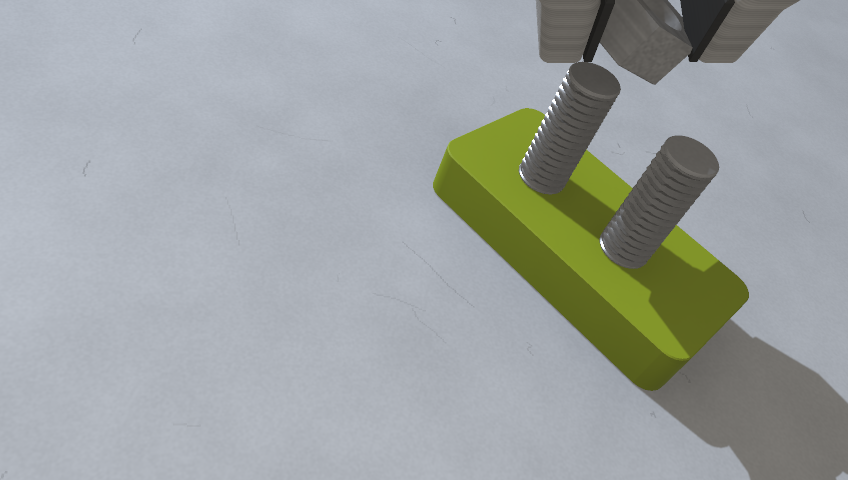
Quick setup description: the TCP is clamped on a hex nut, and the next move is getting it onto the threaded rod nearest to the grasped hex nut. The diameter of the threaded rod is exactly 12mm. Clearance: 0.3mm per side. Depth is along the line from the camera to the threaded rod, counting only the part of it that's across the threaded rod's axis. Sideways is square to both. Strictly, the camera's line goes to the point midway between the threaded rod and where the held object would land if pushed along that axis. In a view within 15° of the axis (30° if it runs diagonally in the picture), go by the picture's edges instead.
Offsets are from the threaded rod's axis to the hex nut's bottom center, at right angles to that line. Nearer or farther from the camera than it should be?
farther

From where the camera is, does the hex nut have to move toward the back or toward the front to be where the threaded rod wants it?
front

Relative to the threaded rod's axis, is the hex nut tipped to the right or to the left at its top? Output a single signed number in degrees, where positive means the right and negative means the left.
+17

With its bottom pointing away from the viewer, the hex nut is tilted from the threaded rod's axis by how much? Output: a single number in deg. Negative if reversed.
-10

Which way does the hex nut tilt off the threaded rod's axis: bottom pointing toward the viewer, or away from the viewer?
toward

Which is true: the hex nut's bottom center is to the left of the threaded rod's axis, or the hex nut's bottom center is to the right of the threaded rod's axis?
right

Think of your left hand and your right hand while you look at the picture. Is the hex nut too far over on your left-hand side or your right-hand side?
It's too far over on the right-hand side.
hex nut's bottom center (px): (619, 44)
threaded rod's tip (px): (595, 78)
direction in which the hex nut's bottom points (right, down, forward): [-0.57, 0.56, 0.60]
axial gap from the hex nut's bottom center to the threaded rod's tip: 6.9 mm
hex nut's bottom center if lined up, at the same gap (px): (610, 50)
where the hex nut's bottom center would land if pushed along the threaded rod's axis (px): (604, 71)
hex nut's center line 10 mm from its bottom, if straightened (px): (643, 1)
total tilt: 20 degrees
